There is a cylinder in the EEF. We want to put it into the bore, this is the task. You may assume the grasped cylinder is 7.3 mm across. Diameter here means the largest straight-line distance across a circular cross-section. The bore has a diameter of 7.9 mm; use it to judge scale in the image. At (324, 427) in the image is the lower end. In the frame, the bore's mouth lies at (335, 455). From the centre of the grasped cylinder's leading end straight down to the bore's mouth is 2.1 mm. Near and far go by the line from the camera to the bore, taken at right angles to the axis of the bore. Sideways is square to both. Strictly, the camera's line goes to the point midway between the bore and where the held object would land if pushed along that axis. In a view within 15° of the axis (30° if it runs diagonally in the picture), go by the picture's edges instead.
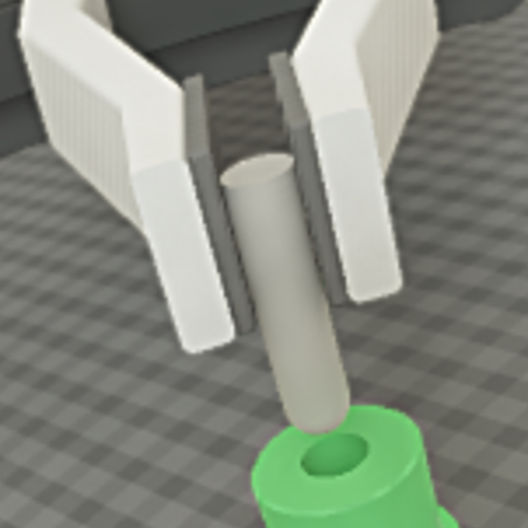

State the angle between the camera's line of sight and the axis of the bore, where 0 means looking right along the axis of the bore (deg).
55
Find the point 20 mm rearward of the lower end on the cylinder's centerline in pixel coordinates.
(281, 271)
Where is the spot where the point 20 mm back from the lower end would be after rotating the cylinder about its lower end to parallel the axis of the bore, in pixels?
(281, 271)
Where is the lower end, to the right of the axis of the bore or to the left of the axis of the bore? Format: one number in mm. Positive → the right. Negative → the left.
-0.3
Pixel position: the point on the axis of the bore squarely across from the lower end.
(330, 440)
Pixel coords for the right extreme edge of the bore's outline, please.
(368, 444)
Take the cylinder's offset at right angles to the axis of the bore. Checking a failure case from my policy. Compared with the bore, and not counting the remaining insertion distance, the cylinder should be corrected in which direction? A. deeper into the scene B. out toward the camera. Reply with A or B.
B
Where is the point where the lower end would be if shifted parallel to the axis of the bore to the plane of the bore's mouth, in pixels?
(328, 442)
